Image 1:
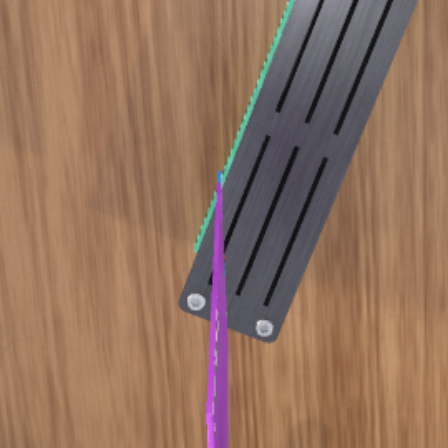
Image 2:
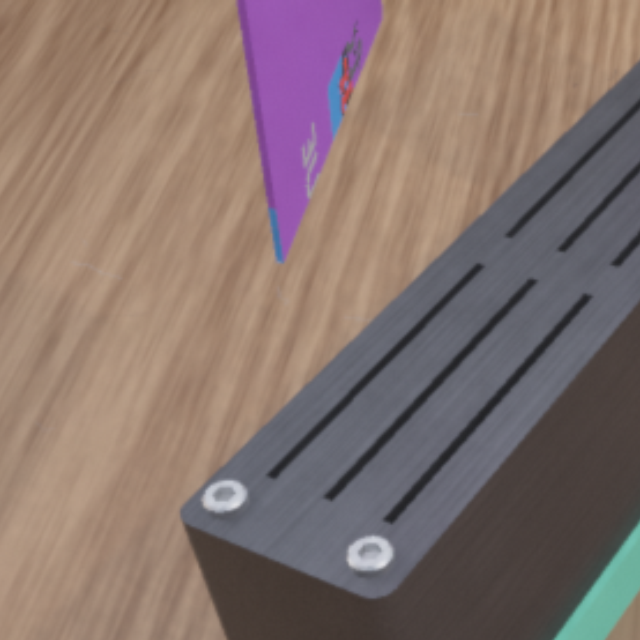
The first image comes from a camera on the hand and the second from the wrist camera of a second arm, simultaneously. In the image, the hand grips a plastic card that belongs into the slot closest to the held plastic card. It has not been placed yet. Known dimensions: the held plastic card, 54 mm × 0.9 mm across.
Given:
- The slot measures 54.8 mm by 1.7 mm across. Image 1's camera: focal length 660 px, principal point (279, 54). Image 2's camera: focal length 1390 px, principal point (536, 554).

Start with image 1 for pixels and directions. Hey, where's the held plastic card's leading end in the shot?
(223, 265)

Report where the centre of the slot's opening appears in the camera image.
(238, 211)

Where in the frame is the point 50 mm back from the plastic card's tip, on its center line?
(220, 398)

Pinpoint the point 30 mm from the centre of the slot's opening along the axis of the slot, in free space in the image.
(227, 251)

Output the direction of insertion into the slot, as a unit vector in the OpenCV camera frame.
[0.04, -0.14, 0.99]

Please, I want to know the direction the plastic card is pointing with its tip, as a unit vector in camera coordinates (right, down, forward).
[-0.07, -0.20, 0.98]

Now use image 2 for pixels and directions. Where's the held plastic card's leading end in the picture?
(334, 130)

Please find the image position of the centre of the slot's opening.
(383, 363)

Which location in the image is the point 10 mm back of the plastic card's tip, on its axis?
(327, 59)

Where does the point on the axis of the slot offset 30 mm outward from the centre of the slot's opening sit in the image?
(346, 185)

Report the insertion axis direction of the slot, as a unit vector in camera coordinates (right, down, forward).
[0.08, 0.69, 0.72]

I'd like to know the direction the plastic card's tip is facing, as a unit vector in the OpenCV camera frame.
[-0.02, 0.63, 0.78]

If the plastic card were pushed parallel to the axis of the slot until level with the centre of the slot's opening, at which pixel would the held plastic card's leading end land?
(382, 363)

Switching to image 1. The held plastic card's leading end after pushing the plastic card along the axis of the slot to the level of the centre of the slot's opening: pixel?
(238, 211)

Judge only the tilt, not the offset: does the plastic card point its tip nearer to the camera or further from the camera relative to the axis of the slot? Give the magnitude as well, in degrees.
nearer, 2°

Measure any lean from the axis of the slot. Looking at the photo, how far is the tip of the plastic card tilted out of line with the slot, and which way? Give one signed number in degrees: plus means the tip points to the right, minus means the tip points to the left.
-8°

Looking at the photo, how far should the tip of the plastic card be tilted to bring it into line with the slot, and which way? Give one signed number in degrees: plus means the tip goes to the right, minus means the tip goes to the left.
8°

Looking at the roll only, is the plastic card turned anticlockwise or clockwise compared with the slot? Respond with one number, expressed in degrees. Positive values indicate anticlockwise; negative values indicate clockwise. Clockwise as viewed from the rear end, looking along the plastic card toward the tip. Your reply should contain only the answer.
22
